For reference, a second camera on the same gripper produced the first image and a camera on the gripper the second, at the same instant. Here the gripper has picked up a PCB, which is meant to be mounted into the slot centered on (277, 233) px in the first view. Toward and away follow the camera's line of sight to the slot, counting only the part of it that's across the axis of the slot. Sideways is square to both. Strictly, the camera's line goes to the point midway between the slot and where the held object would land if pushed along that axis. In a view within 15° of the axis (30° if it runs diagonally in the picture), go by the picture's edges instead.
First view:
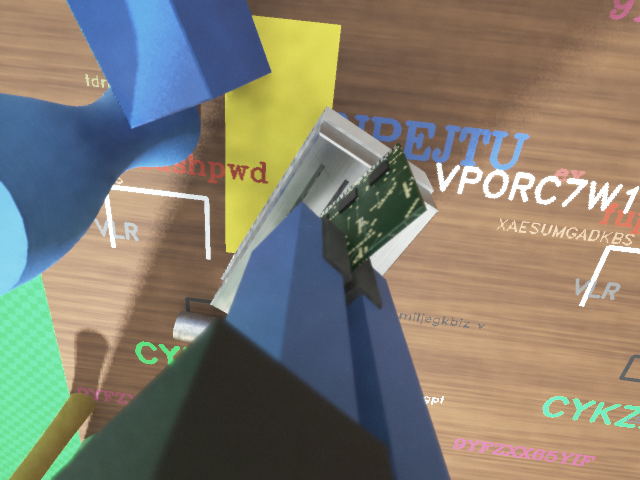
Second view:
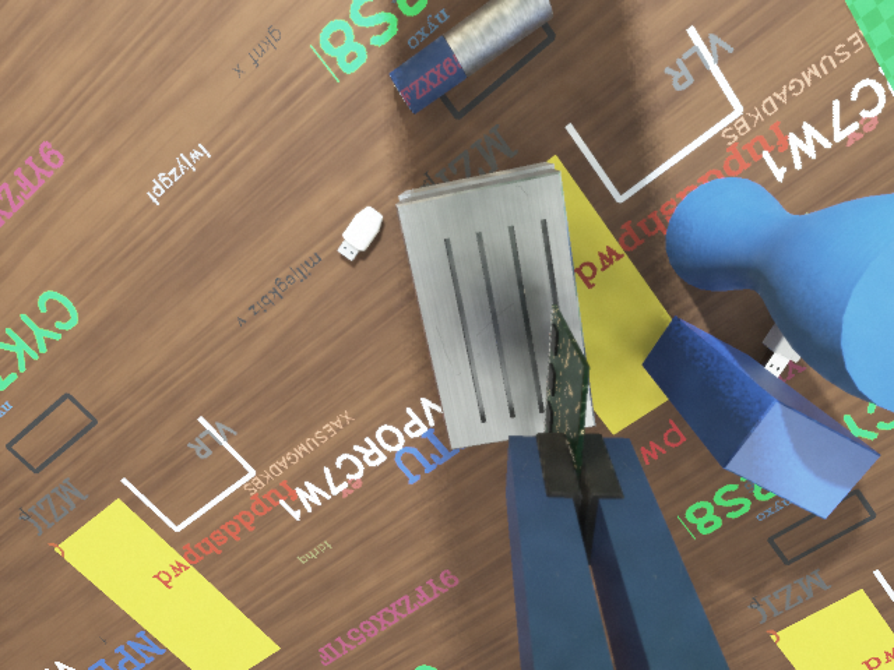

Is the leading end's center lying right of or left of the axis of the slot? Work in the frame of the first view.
right
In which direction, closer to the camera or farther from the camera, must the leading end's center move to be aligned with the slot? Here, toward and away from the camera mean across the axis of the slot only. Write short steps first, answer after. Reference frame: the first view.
The first view: leading end at (326, 211), slot at (277, 233)
The second view: leading end at (547, 401), slot at (558, 318)
Let g be the gap along the axis, d the offset away from the first view's camera, and s the offset to the right in the first view
s ≈ 16.6 mm
In the first view it looks -15.1 mm out along the axis: 0.46 g + 0.88 d - 0.09 s = -15.1
In the second view it looks 25.4 mm out along the axis: 0.32 g - 0.95 d - 0.02 s = 25.4
Solving: g = 13.5 mm, d = -22.5 mm
=> farther
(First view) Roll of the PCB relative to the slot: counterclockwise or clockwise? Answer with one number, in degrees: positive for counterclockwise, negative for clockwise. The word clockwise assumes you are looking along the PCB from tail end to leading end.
-12
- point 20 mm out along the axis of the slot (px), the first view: (268, 255)
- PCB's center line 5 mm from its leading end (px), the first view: (325, 216)
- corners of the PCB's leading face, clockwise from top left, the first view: (265, 264), (395, 145), (398, 148), (268, 266)
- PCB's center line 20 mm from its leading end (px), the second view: (555, 427)
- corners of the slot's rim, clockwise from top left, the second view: (540, 223), (546, 221), (573, 405), (568, 405)
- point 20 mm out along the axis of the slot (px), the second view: (566, 335)
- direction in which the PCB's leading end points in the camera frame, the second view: [0.04, -0.31, 0.95]
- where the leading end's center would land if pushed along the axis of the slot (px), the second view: (543, 387)
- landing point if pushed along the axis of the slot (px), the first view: (328, 198)
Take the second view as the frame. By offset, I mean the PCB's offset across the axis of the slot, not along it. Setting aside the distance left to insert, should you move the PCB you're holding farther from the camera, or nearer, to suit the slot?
Nearer
